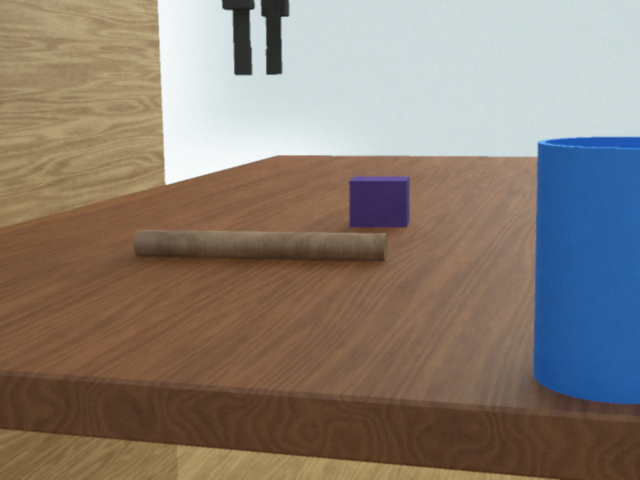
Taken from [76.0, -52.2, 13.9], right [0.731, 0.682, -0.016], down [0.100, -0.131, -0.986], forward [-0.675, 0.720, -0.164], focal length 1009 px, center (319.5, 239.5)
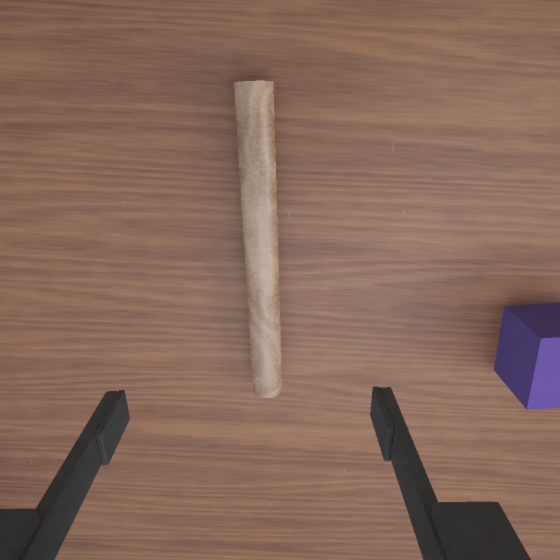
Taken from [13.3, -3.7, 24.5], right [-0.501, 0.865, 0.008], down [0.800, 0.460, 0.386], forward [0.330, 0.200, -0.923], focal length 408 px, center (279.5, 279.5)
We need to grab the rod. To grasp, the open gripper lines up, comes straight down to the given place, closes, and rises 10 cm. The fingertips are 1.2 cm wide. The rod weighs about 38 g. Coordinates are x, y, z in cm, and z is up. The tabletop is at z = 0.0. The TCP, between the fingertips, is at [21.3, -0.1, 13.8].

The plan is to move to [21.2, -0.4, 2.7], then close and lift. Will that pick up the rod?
No.

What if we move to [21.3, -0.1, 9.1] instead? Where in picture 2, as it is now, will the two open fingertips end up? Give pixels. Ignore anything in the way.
[164, 331] and [347, 328]
